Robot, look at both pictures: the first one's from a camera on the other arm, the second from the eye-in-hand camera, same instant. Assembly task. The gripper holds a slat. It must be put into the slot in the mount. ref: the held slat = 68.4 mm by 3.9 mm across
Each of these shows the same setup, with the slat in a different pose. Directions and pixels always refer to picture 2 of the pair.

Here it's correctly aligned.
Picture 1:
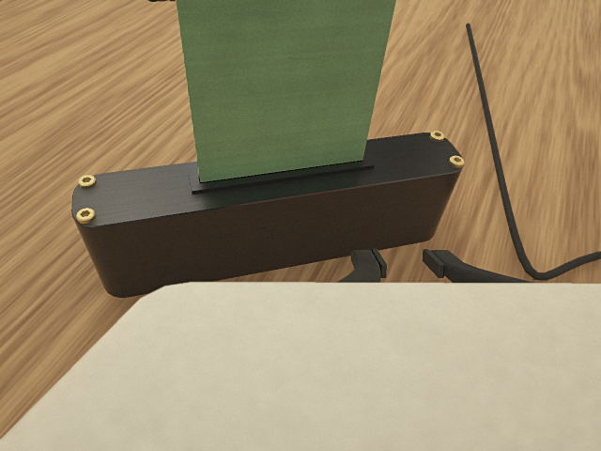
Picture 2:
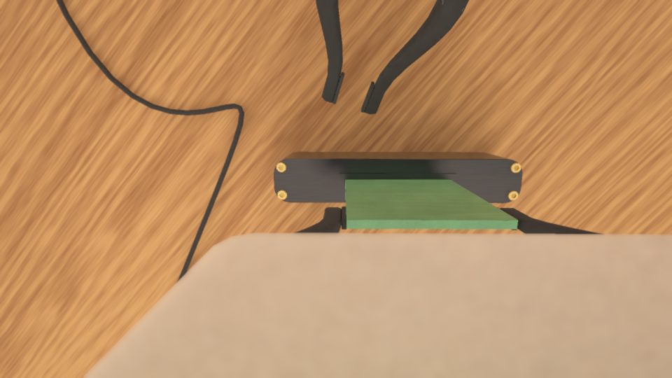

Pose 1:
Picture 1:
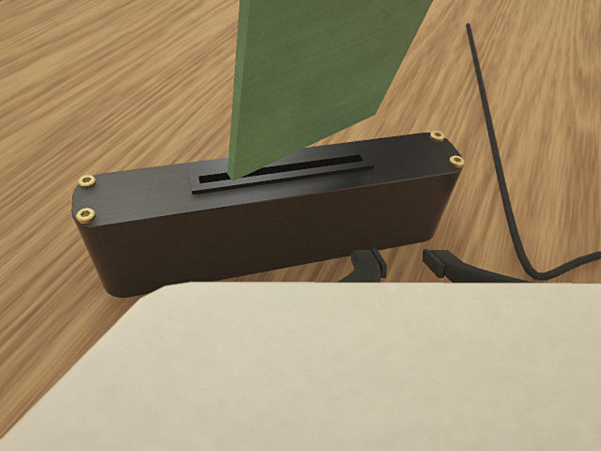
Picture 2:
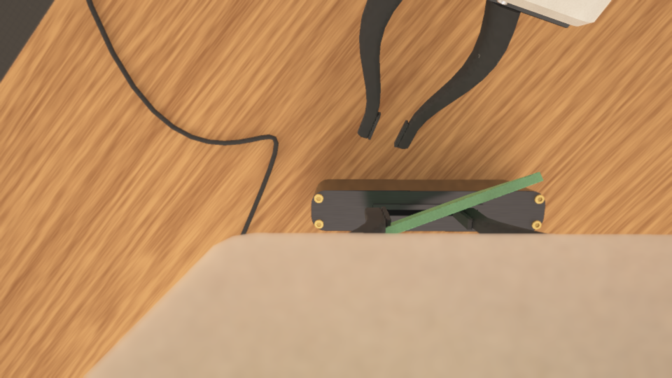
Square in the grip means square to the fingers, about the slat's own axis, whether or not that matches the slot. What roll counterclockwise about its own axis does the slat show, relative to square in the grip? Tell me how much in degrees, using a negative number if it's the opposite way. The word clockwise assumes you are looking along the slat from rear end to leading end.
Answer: 20

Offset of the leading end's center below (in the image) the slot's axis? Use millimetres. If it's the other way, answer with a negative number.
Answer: -2.2

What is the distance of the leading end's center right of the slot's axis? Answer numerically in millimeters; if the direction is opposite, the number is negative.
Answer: -8.0
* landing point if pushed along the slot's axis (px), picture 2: (416, 209)

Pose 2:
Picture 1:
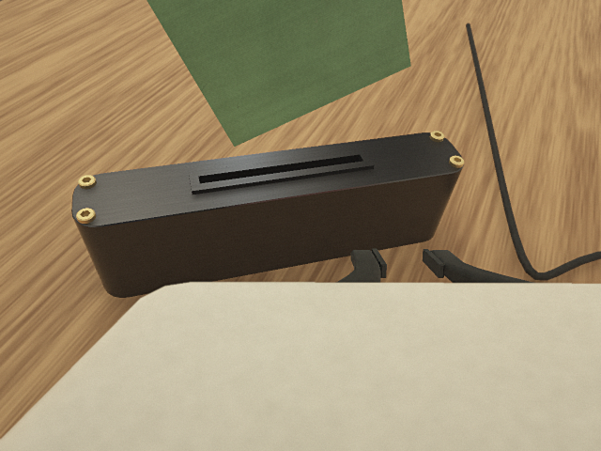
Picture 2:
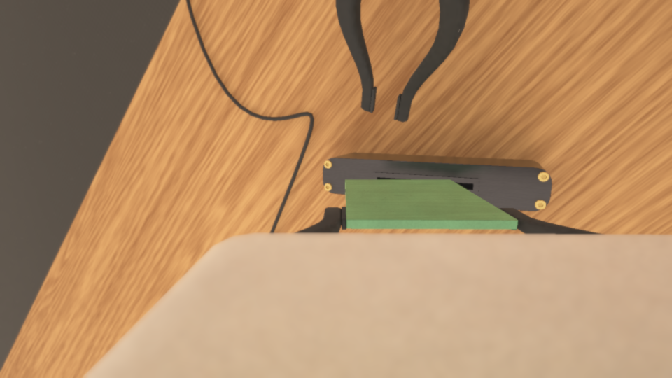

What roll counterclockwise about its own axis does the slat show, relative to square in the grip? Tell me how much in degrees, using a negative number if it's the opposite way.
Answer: 0

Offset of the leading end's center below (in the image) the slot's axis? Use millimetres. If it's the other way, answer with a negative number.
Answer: -5.4

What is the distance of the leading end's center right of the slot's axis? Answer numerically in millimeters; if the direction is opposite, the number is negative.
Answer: -10.8
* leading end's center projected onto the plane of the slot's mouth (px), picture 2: (408, 175)

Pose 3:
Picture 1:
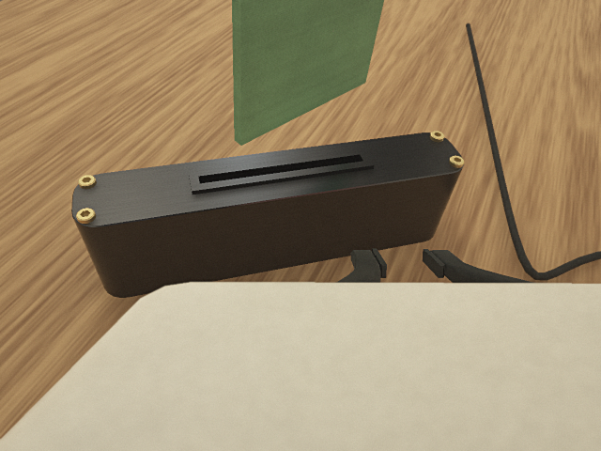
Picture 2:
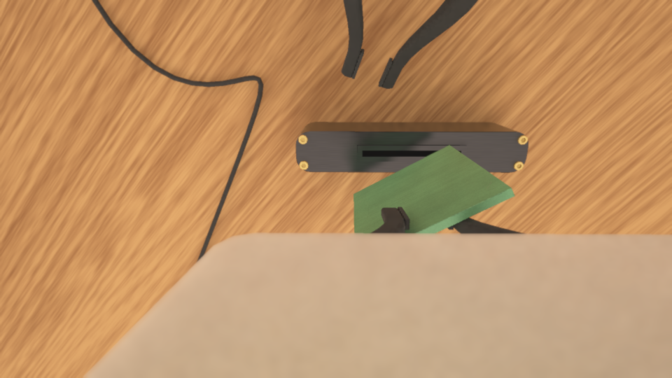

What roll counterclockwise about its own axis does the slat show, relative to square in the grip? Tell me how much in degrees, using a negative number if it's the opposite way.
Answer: 29

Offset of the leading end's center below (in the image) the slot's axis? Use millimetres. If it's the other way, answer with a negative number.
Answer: 7.2

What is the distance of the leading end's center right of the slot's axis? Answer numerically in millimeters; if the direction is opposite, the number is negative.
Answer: -10.0
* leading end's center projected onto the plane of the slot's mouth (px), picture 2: (396, 163)

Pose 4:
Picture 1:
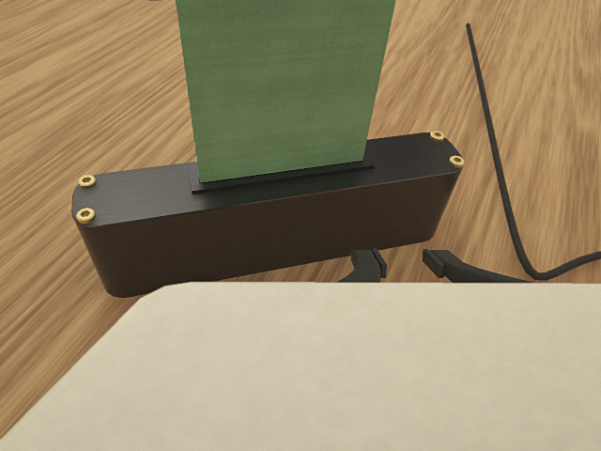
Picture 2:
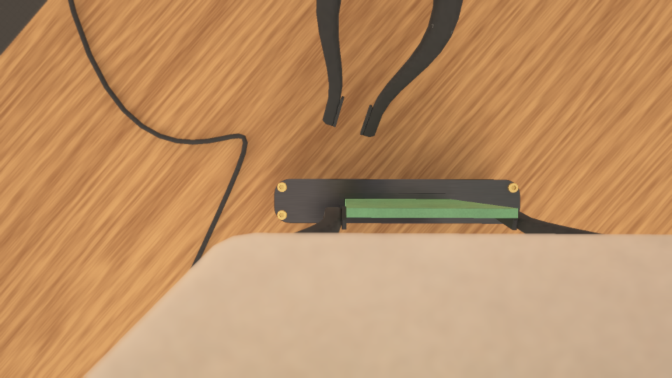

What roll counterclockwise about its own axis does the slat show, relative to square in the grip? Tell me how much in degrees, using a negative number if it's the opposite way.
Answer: 0

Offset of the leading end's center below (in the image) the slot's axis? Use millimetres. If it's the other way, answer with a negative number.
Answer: -0.2

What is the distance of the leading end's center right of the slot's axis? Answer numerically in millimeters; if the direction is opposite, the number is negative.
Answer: 0.2
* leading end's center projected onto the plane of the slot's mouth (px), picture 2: (397, 201)
